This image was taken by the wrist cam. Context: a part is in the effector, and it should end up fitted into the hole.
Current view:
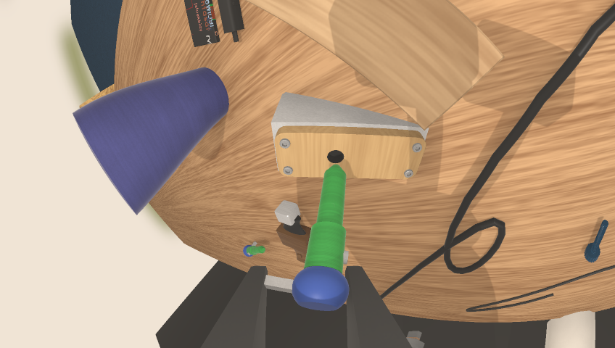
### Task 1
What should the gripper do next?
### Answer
Swing the part's back end 6 degrees to the right, pivoting on its tip. Move the part 1.6 mm toward the viewer. Then guide it straight in.
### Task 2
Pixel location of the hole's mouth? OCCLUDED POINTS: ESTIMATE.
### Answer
(335, 156)
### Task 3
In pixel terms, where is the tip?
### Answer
(336, 167)
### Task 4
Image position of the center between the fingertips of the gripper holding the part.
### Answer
(306, 269)
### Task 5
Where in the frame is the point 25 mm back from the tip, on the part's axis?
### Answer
(331, 207)
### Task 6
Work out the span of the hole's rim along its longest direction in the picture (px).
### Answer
17
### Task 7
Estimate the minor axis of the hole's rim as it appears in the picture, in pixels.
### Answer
13
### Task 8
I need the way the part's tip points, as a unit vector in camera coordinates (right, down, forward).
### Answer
[0.16, -0.71, 0.69]
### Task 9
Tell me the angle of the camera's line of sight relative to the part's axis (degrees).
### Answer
43
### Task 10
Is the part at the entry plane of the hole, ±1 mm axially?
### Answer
no
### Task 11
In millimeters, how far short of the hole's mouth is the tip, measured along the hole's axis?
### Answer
6.2 mm
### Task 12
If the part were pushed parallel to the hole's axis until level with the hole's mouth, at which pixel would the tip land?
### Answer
(335, 159)
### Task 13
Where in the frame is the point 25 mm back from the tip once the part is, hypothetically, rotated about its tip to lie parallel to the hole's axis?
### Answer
(337, 206)
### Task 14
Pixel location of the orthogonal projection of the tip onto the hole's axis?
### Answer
(335, 164)
